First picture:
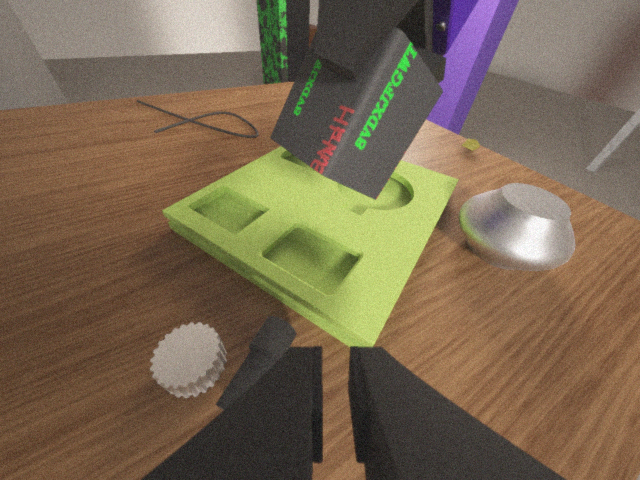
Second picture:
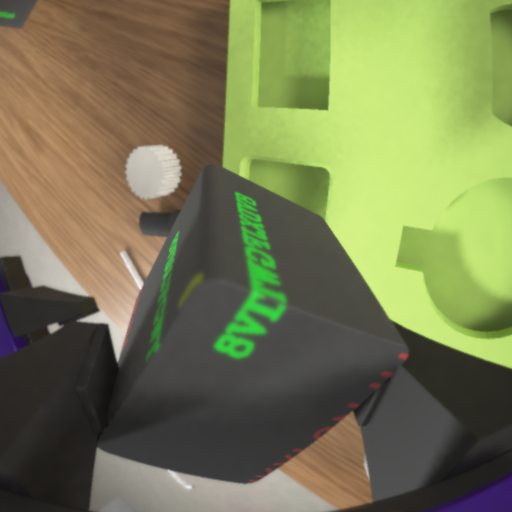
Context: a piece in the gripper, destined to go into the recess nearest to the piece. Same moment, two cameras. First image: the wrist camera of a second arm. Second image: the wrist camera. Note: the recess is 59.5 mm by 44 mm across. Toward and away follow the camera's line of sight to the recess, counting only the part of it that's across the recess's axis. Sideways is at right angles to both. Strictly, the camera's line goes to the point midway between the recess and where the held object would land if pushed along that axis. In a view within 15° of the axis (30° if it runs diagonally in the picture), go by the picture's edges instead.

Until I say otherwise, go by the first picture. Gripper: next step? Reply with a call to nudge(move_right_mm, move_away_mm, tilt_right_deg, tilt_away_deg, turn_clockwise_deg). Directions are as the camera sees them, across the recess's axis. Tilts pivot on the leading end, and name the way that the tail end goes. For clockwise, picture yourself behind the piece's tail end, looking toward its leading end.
nudge(-2.8, -6.7, -25, -25, -27)
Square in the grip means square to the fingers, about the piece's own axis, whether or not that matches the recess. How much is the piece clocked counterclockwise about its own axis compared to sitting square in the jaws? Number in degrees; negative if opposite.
-27
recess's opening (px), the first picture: (311, 252)
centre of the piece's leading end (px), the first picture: (321, 168)
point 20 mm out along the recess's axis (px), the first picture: (312, 232)
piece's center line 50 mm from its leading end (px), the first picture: (369, 75)
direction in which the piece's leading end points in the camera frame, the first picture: [-0.47, 0.82, 0.31]
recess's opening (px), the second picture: (279, 223)
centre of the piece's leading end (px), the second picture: (226, 267)
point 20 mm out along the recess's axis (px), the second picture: (262, 234)
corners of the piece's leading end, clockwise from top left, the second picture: (207, 159), (329, 220), (239, 345), (133, 304)
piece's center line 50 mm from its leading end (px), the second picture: (234, 391)
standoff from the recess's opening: 63.4 mm
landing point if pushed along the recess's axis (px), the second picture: (293, 224)
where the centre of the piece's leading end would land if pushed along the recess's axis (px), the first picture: (316, 246)
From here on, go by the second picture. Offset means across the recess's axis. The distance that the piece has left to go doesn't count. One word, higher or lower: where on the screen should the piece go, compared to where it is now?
higher
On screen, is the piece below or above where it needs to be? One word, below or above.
below
